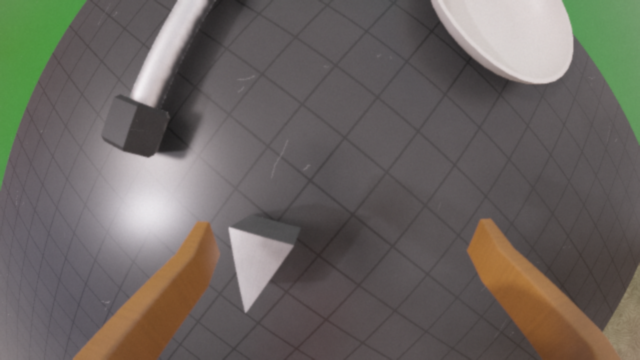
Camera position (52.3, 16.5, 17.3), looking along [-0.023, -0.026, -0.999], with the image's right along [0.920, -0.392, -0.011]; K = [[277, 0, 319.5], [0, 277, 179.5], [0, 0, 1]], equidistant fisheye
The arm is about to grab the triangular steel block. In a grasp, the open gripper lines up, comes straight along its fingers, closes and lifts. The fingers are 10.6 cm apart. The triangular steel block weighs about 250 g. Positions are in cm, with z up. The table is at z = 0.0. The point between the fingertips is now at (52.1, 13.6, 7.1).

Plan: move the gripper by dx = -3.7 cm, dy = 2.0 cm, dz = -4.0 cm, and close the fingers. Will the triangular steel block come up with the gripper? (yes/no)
yes

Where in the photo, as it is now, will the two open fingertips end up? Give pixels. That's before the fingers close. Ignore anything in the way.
(174, 212) and (363, 216)
